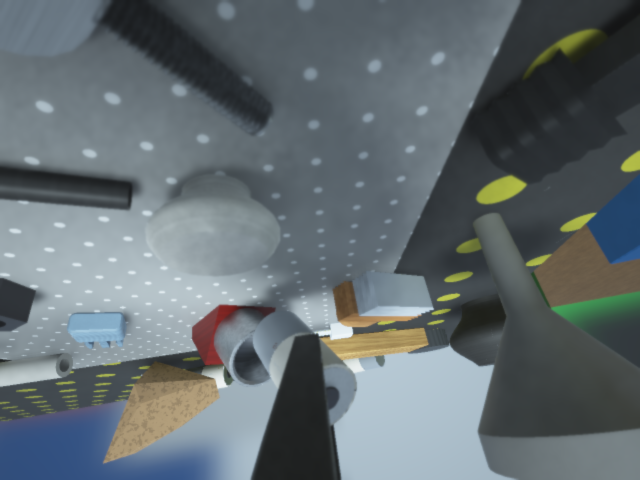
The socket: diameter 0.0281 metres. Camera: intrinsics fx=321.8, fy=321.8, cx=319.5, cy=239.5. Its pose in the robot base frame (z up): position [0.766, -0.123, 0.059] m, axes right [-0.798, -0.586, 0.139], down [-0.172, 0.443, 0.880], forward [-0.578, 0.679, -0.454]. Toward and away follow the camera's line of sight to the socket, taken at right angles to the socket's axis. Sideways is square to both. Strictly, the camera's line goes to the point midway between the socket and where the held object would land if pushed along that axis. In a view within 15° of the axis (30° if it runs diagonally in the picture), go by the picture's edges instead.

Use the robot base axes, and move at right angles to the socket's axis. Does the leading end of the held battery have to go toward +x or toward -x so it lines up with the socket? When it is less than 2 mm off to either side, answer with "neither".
neither
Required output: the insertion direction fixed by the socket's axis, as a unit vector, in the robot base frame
[0.00, 0.79, -0.61]
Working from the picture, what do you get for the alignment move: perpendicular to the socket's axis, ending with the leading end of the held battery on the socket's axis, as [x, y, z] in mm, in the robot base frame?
[-1.3, 11.4, 14.8]
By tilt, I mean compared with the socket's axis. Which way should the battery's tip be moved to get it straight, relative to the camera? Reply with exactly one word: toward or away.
toward
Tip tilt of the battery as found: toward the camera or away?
As found, the tip is tilted 3.5° away from the camera.
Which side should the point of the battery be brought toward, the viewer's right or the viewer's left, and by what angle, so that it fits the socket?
The viewer's left, 4.8°
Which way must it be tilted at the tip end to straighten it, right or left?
left
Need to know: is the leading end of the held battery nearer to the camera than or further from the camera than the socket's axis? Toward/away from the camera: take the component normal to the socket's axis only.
Nearer
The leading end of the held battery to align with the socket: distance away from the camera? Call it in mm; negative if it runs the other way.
12.8
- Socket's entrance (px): [261, 357]
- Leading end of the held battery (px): [278, 335]
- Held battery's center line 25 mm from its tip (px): [299, 361]
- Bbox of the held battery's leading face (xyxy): [253, 310, 302, 359]
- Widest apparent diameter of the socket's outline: 56 px
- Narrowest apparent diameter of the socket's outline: 41 px
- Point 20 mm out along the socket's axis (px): [277, 377]
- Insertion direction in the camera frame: [-0.55, -0.19, 0.81]
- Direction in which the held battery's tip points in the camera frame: [-0.46, -0.19, 0.87]
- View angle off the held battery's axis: 34.2°
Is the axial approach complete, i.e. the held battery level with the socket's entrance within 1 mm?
No
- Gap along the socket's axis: 13.6 mm
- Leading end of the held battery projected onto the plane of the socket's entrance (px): [267, 324]
